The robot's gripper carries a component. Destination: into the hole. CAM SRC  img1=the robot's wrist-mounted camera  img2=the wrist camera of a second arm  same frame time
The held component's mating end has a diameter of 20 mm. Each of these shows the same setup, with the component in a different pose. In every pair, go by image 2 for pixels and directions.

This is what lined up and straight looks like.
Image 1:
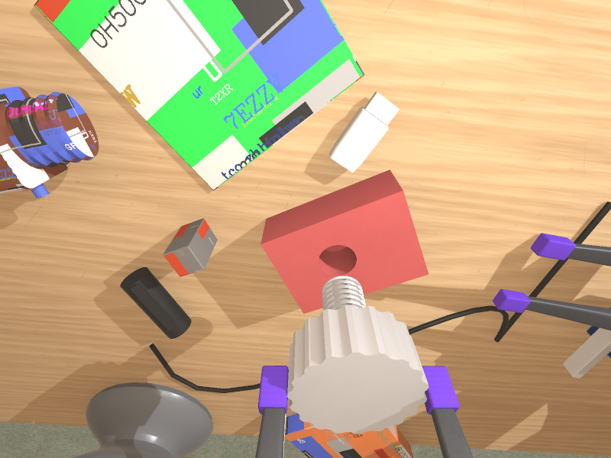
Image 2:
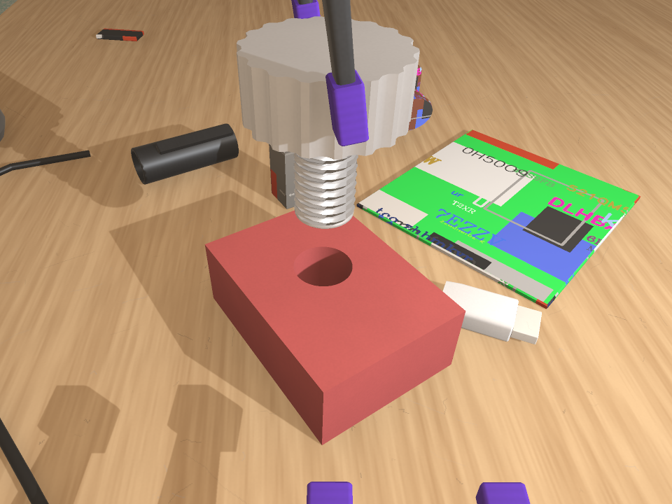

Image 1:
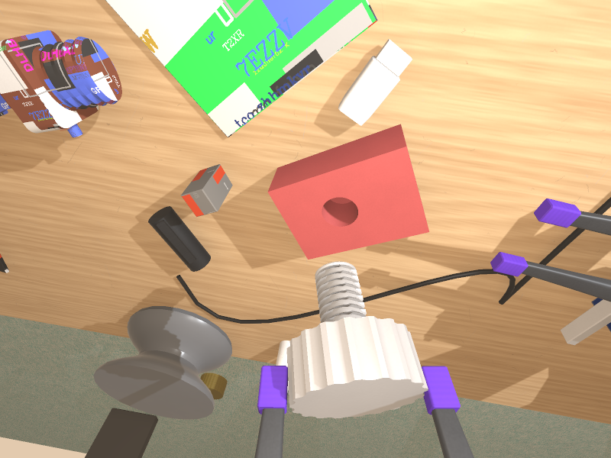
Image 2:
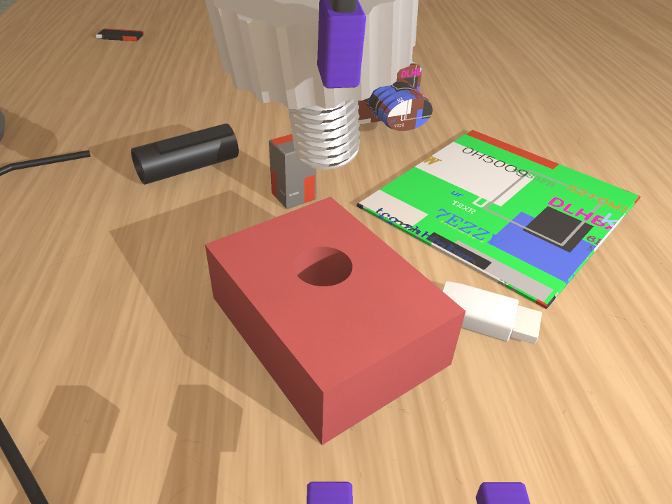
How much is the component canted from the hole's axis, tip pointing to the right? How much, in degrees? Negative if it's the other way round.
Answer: 5
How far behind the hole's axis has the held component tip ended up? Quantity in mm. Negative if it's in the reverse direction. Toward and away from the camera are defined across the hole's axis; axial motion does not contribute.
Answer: -0.1
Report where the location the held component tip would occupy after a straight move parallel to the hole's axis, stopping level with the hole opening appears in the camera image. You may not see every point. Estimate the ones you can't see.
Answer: (324, 266)

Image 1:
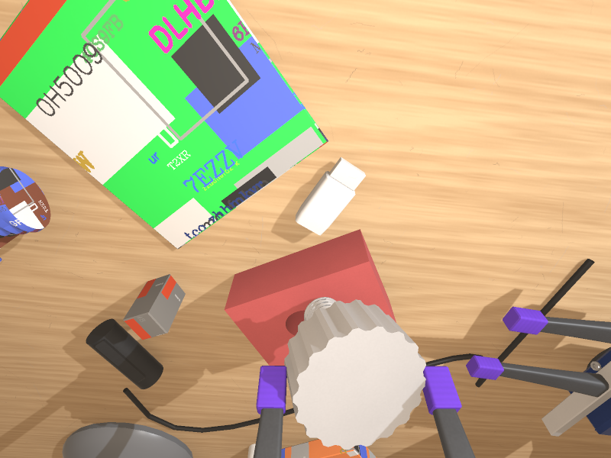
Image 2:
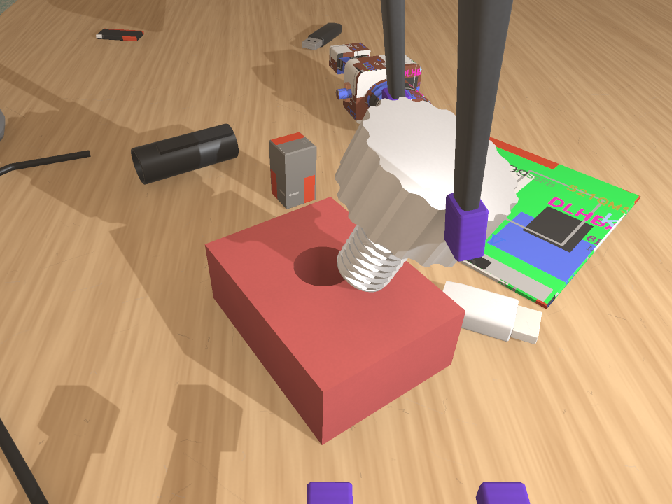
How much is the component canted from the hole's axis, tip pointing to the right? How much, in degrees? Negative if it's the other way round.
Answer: -21
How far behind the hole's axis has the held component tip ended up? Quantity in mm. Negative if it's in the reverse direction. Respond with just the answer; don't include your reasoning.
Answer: -5.4
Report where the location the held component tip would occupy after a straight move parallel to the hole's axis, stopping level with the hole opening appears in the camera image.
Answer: (361, 278)

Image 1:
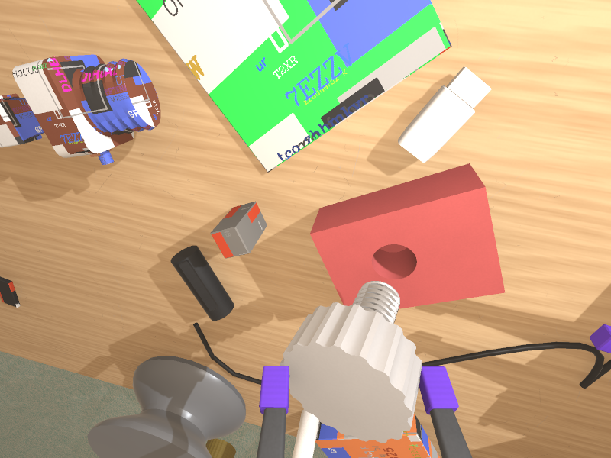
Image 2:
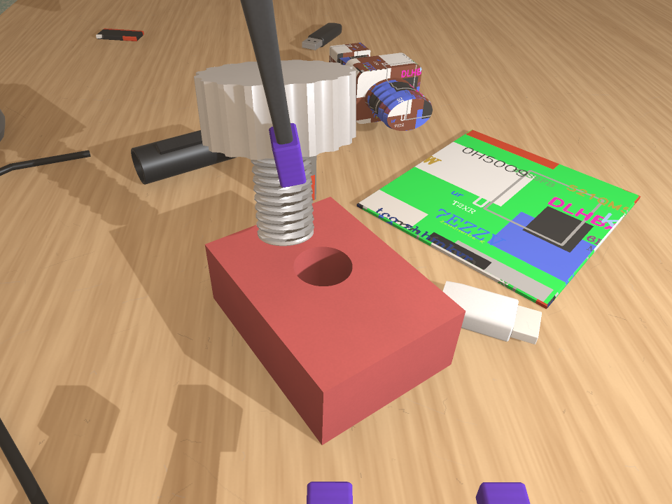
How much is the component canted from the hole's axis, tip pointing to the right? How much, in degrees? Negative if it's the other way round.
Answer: 2
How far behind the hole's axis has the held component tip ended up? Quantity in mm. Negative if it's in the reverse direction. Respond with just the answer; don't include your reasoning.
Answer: 3.1
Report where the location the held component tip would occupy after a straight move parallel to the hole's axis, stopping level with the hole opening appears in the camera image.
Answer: (286, 260)

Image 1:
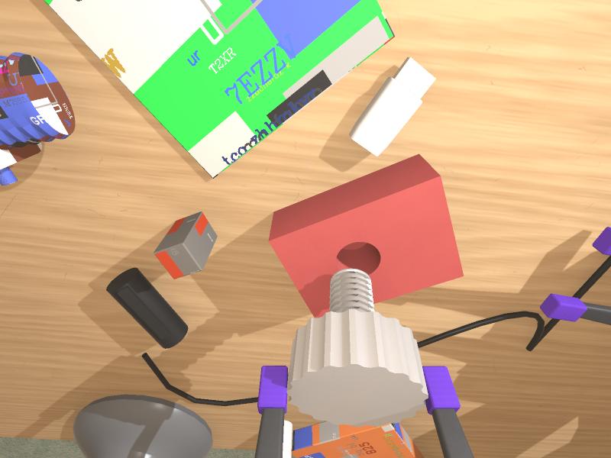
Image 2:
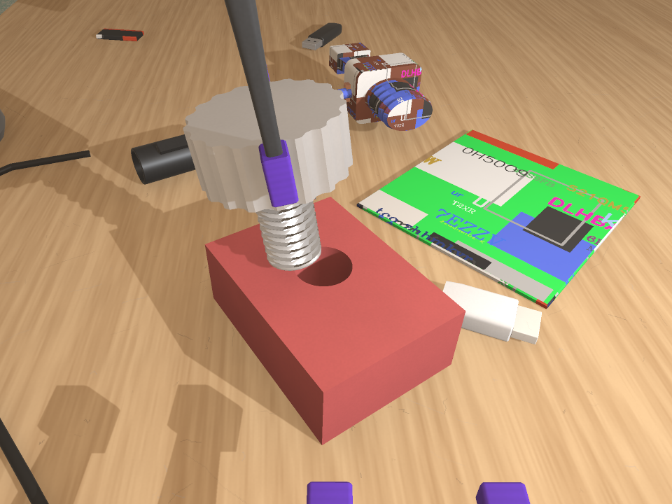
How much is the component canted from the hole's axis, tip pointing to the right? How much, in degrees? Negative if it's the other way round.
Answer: 8
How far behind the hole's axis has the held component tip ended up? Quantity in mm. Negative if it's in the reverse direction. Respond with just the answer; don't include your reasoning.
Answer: 1.8
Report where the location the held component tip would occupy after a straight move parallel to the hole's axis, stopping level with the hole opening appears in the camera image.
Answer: (294, 262)
